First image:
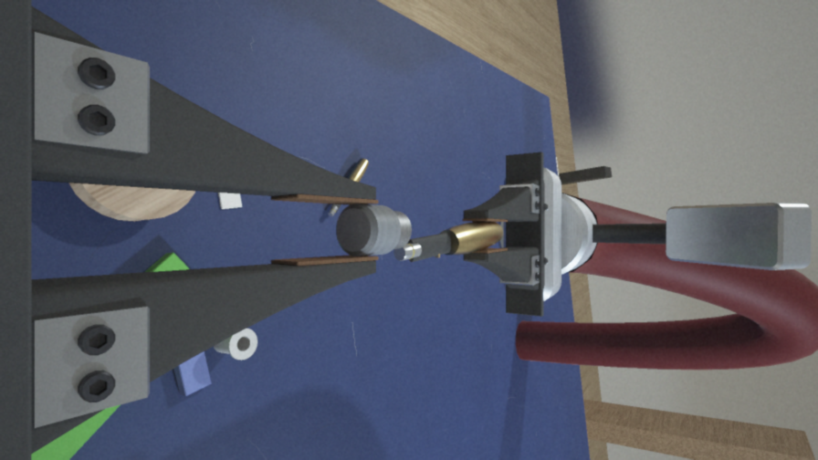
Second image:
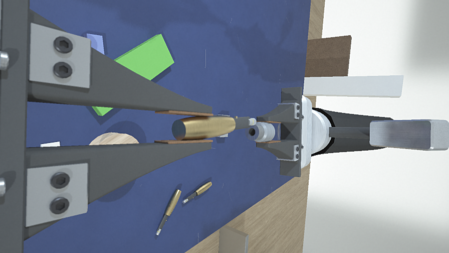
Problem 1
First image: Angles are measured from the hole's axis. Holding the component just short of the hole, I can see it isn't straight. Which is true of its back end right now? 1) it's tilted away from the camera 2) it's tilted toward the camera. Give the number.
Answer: 2

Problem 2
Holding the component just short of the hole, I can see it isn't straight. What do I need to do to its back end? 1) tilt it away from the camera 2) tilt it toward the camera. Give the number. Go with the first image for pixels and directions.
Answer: 1

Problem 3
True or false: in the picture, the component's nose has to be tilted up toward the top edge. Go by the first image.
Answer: True

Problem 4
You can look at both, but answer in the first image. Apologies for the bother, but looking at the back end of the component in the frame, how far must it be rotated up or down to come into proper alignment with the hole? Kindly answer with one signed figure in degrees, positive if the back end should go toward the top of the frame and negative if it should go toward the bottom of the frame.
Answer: -5°

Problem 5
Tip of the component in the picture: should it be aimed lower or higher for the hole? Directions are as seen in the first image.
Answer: higher

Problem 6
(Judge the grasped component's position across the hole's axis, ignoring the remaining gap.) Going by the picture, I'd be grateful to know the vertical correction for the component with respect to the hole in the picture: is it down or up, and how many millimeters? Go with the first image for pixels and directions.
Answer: Up, 8.3 mm

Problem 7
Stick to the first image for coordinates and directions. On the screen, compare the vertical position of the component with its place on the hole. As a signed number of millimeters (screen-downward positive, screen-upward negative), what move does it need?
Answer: -8.3 mm

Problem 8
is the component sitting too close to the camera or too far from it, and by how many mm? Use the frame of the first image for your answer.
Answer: too close to the camera, 1.1 mm
